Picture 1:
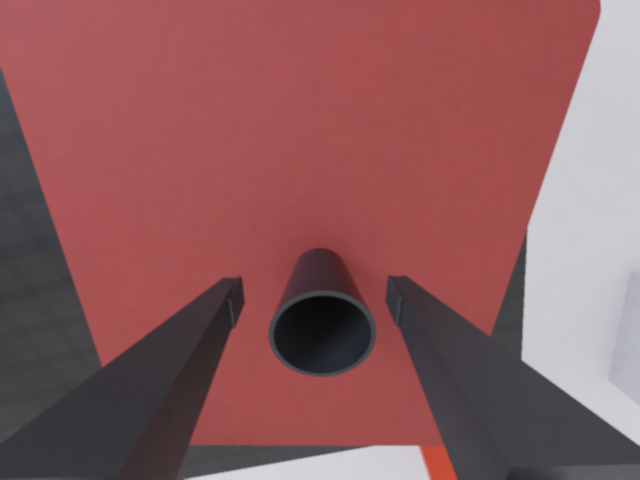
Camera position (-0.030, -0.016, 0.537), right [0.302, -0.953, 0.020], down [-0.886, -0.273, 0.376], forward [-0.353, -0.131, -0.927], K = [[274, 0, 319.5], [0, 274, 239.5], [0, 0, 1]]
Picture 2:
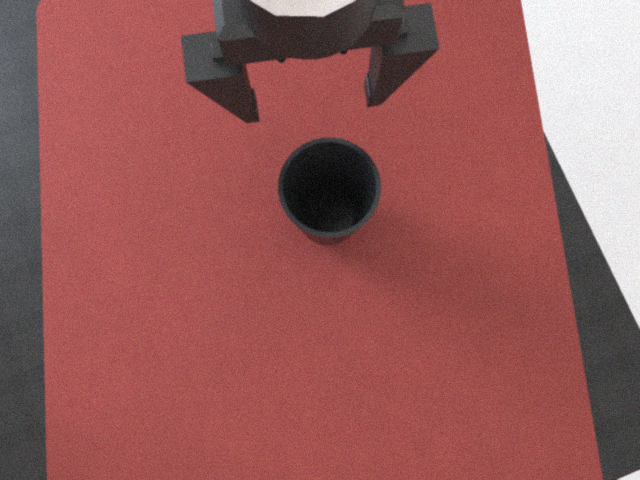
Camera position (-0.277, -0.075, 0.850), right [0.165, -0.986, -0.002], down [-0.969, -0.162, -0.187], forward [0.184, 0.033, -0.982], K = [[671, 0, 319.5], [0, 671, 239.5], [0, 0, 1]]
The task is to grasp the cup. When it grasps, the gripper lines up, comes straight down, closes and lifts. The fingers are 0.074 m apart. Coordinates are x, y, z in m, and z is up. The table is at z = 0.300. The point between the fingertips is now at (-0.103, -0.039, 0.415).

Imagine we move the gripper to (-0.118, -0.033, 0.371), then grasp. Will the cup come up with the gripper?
No.

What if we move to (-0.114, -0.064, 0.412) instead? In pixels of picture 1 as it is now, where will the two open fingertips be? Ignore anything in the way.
(285, 312) and (418, 311)

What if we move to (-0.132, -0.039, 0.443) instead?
(216, 372) and (377, 370)

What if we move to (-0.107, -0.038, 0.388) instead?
(250, 269) and (371, 268)

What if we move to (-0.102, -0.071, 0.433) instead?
(301, 324) and (457, 321)
